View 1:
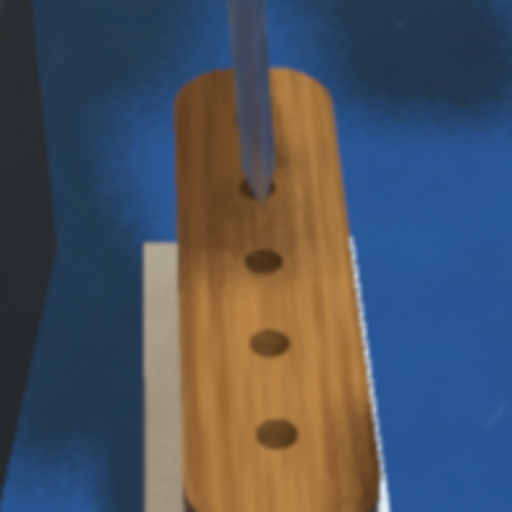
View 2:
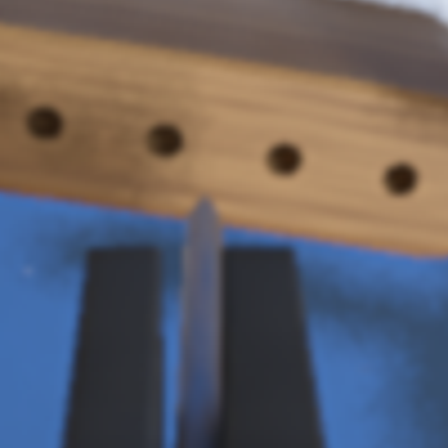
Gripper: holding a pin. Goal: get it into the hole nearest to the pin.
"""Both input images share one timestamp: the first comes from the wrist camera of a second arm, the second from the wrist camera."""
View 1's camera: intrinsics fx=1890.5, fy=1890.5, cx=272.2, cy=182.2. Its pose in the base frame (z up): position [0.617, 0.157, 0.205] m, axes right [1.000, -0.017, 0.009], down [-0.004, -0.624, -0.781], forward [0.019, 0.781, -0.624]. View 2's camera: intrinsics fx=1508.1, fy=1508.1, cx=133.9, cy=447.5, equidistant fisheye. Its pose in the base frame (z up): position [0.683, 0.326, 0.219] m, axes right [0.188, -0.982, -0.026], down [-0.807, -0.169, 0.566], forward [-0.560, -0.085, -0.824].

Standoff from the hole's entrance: 11.7 mm
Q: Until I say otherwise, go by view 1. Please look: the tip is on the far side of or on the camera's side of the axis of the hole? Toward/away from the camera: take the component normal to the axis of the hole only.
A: Camera's side
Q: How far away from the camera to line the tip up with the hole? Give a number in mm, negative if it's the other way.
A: 4.3
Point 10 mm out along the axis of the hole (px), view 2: (164, 178)
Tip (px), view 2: (205, 195)
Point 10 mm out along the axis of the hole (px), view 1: (263, 191)
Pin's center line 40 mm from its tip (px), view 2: (196, 435)
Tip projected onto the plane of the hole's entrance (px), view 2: (203, 150)
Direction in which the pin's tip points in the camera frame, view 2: [0.06, -0.61, 0.79]
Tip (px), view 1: (261, 204)
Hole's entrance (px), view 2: (165, 141)
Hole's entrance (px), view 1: (263, 261)
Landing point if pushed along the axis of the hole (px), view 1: (261, 287)
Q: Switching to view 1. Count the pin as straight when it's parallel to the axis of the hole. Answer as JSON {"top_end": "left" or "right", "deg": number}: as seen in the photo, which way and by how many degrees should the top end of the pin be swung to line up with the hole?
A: {"top_end": "right", "deg": 3.8}
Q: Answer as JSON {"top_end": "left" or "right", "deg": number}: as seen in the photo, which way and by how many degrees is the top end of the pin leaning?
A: {"top_end": "left", "deg": 3.8}
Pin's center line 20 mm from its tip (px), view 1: (249, 46)
